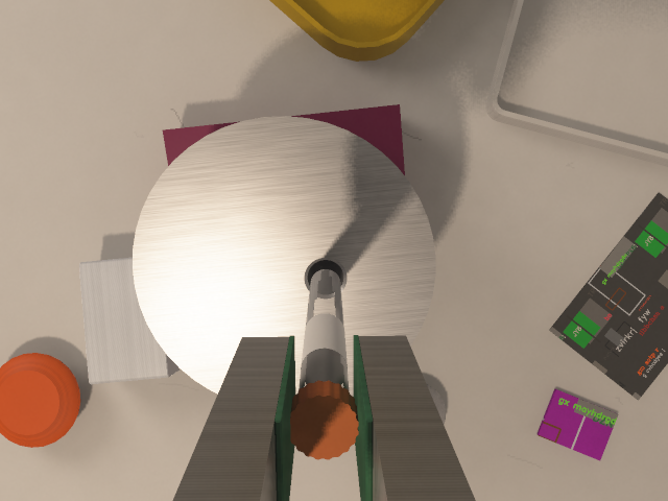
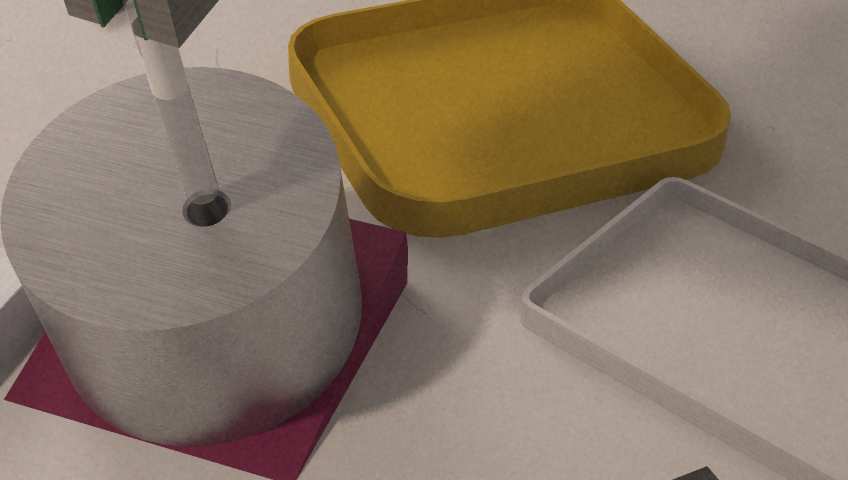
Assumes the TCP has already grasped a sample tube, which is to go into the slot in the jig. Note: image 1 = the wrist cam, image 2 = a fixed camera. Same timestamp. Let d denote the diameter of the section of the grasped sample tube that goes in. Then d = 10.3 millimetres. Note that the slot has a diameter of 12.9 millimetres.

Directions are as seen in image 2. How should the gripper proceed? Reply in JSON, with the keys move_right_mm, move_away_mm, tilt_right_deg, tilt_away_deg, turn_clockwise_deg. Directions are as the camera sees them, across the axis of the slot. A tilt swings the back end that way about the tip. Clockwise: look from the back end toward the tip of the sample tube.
{"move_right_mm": -0.2, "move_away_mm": -0.2, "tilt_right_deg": 0, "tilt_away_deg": 0, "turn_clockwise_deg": 0}
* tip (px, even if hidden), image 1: [325, 283]
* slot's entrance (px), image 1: [325, 278]
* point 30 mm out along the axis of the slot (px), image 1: [325, 305]
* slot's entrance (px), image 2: [206, 207]
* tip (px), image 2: [202, 192]
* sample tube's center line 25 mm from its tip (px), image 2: [185, 137]
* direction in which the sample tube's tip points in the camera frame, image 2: [0.07, 0.61, 0.79]
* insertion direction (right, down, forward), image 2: [0.06, 0.61, 0.79]
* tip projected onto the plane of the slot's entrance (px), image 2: [207, 207]
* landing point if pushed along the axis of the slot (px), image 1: [325, 277]

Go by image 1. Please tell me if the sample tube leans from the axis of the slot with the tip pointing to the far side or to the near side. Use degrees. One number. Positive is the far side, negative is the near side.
0
